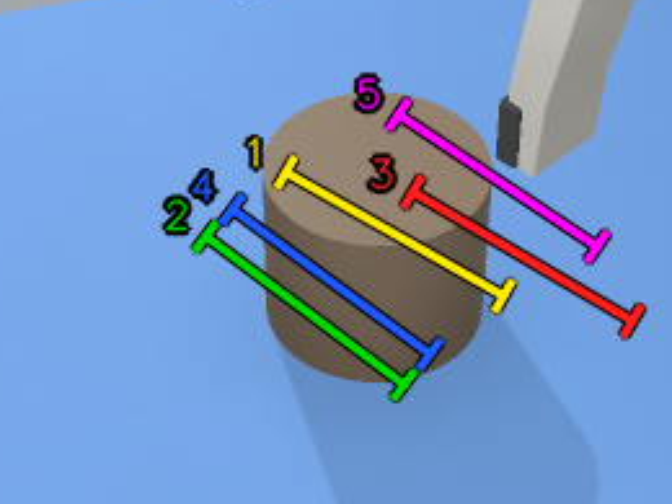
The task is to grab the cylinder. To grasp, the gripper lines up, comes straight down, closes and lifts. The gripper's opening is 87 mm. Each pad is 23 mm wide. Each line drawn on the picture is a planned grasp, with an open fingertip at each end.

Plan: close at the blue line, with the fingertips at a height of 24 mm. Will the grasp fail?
No.
